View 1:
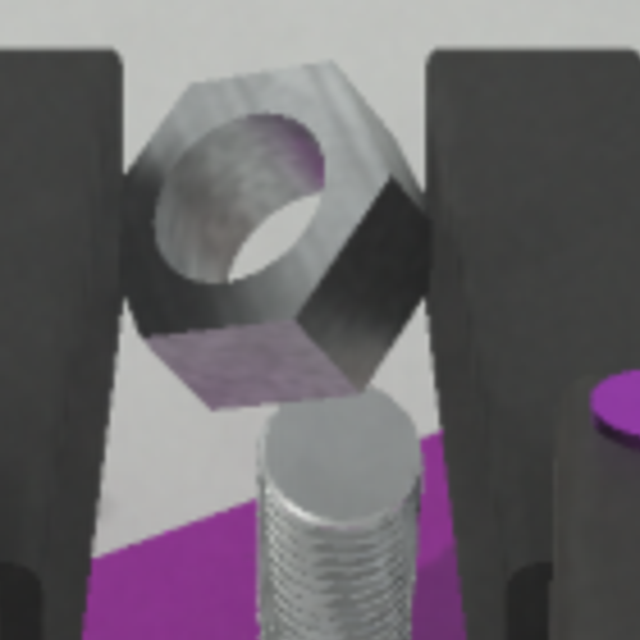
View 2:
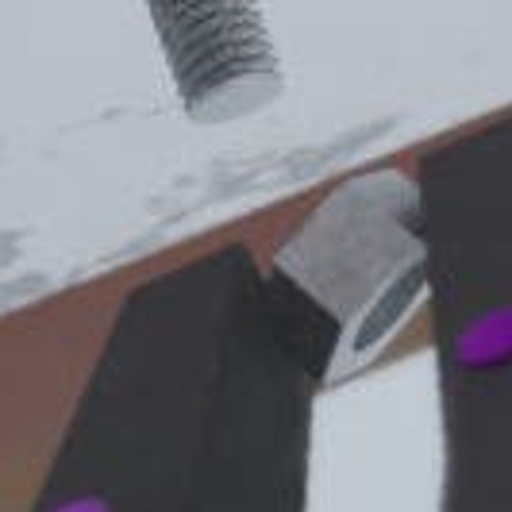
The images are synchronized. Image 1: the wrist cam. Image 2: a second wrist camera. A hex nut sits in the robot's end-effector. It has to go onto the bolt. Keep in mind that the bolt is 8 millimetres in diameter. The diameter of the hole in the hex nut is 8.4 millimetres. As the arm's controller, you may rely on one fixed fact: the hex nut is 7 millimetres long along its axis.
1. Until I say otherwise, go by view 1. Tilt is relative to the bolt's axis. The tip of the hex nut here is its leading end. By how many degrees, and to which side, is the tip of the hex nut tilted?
27° to the right
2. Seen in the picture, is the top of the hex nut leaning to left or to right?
left
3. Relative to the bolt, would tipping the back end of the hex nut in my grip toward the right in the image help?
Yes
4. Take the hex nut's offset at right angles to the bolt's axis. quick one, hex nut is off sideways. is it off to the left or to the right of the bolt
to the left
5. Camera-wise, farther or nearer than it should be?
Farther
